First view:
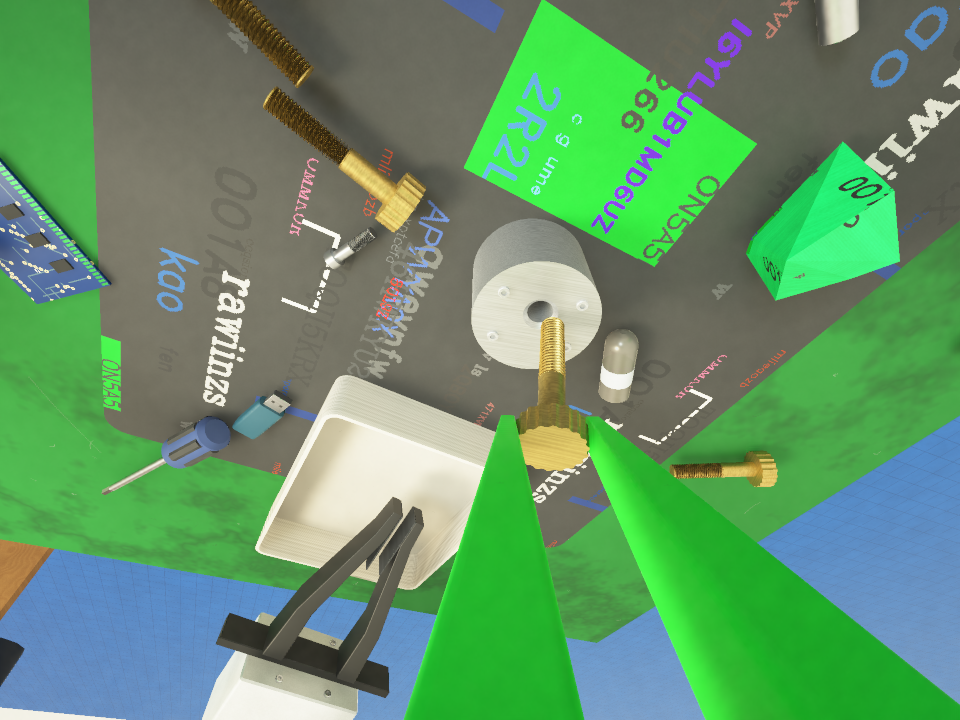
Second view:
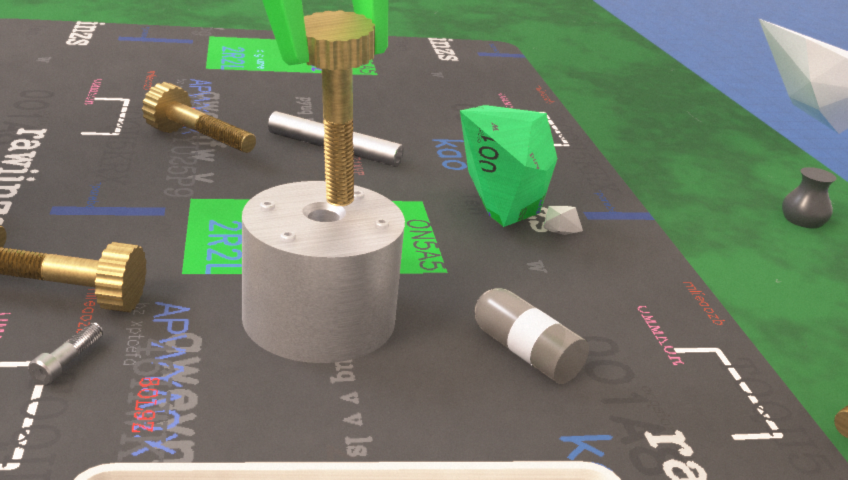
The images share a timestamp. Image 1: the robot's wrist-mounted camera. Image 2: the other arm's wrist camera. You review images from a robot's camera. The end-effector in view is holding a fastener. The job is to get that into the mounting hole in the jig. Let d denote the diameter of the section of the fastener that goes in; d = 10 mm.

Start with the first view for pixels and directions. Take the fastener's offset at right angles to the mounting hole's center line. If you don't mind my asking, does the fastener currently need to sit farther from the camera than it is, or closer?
closer
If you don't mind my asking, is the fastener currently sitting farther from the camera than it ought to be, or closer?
farther
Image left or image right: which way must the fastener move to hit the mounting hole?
Image left
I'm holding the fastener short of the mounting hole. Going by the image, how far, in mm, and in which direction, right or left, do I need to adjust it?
4.0 mm, left
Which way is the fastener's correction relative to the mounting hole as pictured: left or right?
Left
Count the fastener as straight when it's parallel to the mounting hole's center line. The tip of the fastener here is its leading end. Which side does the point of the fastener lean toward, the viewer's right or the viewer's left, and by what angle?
The viewer's right, 7.5°
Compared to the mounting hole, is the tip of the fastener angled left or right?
Right.
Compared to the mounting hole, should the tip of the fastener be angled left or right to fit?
Left.
